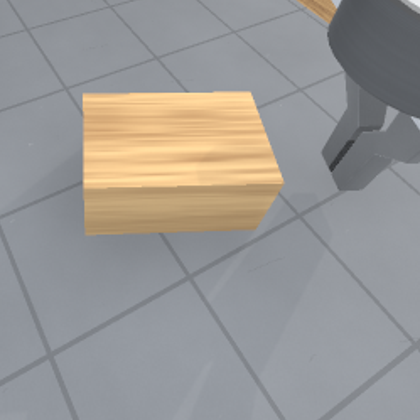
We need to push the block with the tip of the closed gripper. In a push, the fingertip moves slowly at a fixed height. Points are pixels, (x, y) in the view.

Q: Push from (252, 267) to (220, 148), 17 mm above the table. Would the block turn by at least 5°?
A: Yes
